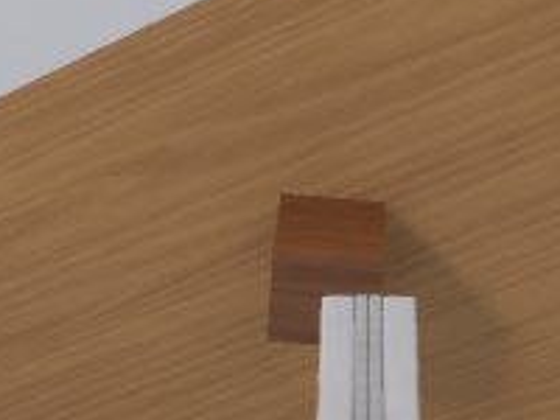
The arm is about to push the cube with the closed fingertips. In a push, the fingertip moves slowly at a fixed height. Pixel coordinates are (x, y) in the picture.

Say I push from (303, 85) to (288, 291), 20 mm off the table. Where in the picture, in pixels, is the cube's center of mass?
(326, 270)

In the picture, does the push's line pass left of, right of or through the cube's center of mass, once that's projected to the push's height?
Left of it

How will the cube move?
It slides, and turns counterclockwise by about 35° (seen from above).
